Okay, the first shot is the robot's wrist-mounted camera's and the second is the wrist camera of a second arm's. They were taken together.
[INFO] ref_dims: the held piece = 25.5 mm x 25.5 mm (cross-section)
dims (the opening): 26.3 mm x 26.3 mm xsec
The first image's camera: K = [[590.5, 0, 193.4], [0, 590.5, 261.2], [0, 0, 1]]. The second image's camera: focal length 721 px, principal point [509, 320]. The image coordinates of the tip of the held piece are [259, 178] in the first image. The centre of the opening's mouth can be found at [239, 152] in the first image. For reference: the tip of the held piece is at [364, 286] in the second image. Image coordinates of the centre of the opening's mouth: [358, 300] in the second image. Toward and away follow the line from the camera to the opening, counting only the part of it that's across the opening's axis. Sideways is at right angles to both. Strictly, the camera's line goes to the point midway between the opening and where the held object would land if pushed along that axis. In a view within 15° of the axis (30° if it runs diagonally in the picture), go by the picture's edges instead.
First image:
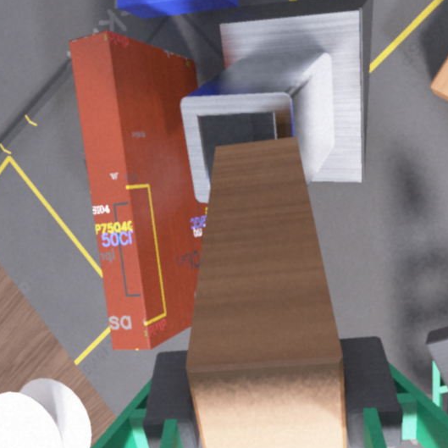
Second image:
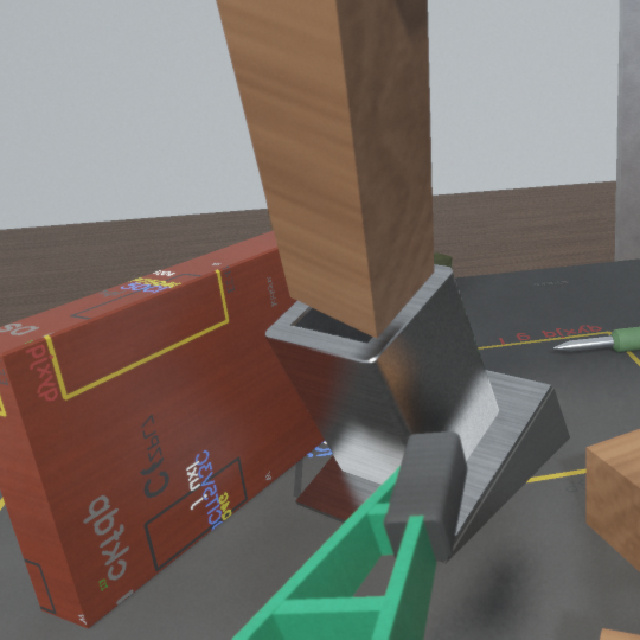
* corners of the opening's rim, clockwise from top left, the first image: [198, 116], [272, 113], [279, 188], [209, 187]
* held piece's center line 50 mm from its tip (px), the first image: [263, 255]
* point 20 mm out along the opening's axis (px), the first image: [217, 175]
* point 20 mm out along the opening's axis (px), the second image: [331, 240]
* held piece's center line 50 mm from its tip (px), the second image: [341, 114]
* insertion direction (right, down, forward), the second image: [0.22, 0.75, 0.62]
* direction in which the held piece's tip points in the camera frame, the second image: [-0.06, 0.65, 0.76]
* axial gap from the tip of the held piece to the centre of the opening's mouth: 10.6 mm
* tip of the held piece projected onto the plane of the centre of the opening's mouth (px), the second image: [378, 318]
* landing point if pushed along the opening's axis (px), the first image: [269, 166]
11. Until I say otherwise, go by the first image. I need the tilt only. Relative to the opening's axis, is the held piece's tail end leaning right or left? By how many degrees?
right, 19°
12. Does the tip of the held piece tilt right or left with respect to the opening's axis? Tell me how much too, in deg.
left, 19°
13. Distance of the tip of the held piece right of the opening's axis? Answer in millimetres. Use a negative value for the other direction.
11.1
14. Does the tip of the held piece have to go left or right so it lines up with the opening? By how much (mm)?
left, 11.1 mm
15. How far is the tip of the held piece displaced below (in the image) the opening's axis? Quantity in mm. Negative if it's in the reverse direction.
3.0
